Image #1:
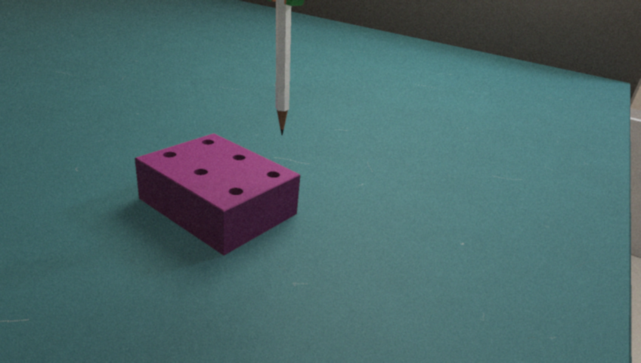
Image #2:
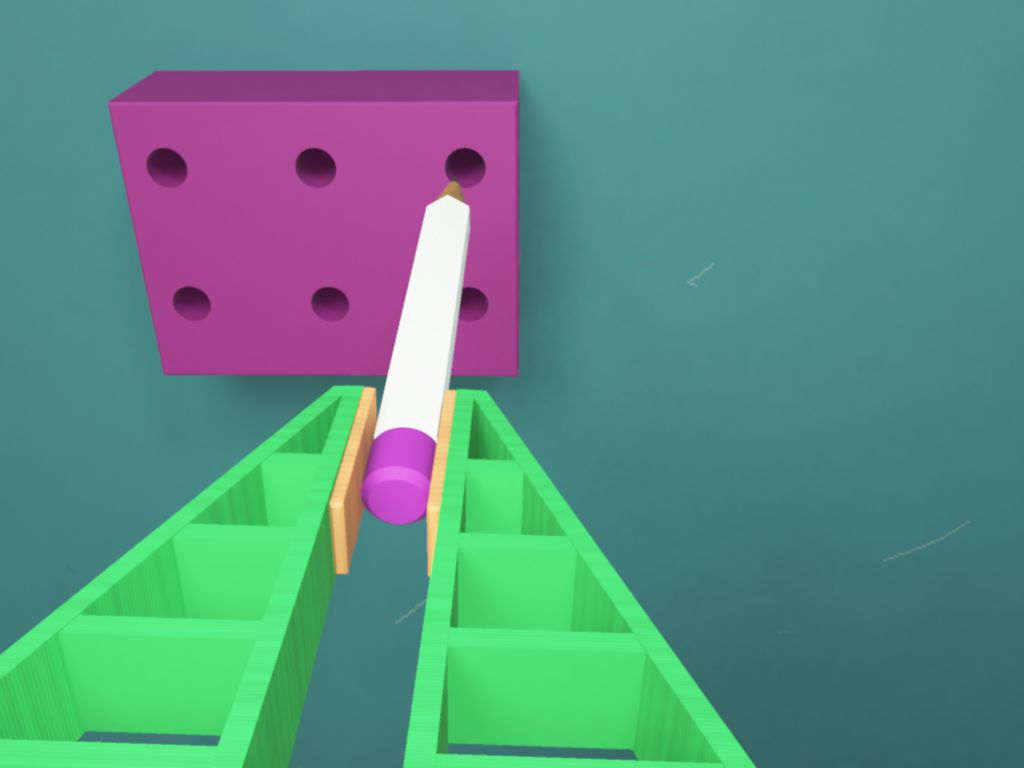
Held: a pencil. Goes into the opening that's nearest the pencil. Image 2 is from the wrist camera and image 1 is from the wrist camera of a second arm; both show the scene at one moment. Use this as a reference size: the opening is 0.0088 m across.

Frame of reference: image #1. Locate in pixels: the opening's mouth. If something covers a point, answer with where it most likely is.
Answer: (273, 174)
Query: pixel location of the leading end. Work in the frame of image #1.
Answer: (282, 135)
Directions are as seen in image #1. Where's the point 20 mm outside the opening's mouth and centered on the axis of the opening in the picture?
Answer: (275, 146)
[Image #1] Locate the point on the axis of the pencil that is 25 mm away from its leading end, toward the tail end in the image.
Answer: (282, 97)
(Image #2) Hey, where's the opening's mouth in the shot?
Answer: (465, 168)
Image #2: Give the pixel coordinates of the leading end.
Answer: (455, 178)
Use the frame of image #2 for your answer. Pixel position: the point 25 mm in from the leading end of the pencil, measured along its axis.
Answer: (445, 236)
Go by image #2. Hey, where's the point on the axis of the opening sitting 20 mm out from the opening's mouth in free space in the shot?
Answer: (459, 198)
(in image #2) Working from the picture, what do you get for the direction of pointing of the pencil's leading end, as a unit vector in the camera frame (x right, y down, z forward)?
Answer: [0.02, -0.55, 0.83]
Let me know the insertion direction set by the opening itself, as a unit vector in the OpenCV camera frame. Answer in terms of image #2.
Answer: [0.02, -0.49, 0.87]
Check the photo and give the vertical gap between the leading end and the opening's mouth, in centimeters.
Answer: 2.58
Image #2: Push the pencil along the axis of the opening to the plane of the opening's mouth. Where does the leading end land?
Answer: (463, 140)
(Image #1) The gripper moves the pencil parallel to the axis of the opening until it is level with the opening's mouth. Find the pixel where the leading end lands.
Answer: (279, 171)
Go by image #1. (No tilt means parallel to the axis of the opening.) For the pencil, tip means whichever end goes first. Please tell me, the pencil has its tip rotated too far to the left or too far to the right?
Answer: Too far to the right.
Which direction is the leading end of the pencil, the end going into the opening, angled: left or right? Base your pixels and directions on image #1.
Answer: right
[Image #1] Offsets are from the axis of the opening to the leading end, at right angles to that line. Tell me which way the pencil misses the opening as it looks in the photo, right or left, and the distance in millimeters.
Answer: Right, 3.8 millimeters
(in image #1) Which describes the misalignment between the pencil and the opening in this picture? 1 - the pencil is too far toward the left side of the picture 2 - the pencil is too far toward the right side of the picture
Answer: 2
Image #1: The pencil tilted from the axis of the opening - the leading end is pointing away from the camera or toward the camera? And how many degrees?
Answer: 3° away
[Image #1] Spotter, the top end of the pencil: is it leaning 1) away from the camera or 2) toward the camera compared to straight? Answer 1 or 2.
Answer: 2
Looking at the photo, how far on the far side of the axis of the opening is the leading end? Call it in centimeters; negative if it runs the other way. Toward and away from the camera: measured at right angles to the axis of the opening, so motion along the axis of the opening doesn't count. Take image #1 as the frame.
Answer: 0.45
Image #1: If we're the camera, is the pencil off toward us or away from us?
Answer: away from us
